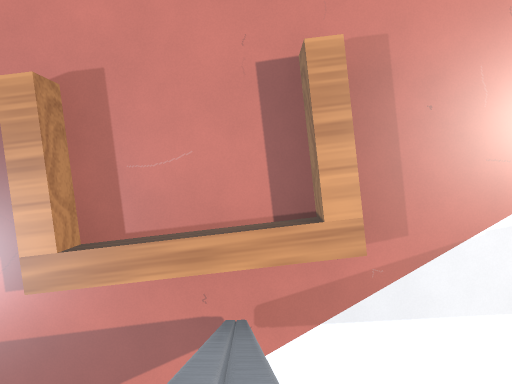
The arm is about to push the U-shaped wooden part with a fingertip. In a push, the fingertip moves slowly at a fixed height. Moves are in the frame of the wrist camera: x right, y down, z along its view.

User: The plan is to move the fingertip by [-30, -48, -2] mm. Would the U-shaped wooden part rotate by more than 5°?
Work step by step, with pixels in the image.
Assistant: The push goes from [236, 330] to [169, 222].
In the image, it goes mostly up.
The center of mass is at [190, 199].
The push's line passes left of the center of mass.
Pushing up, left of the center of mass, turns it clockwise.
Answer: Yes

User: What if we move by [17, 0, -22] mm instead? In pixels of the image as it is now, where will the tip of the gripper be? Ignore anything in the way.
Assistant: [276, 351]

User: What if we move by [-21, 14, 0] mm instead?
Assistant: [188, 361]
